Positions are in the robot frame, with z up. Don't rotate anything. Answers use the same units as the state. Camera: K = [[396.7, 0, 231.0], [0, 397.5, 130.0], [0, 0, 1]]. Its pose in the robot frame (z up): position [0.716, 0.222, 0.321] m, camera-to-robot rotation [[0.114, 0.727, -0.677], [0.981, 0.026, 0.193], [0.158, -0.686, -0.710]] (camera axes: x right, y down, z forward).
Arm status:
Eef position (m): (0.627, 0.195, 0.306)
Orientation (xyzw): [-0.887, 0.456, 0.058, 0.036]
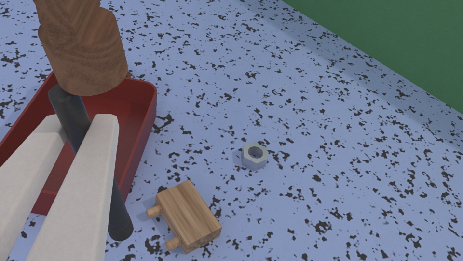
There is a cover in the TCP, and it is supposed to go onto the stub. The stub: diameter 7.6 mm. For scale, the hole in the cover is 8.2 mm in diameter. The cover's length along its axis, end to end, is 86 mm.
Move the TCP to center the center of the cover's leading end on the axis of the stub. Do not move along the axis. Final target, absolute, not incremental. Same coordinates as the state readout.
(0.633, 0.188, 0.305)
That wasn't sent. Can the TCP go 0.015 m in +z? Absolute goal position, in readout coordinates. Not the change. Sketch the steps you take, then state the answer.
Now at (0.627, 0.195, 0.306)
Move by (0.000, 0.000, 0.015)
x: 0.627 + 0.000 = 0.627
y: 0.195 + 0.000 = 0.195
z: 0.306 + 0.015 = 0.321
=> (0.627, 0.195, 0.321)
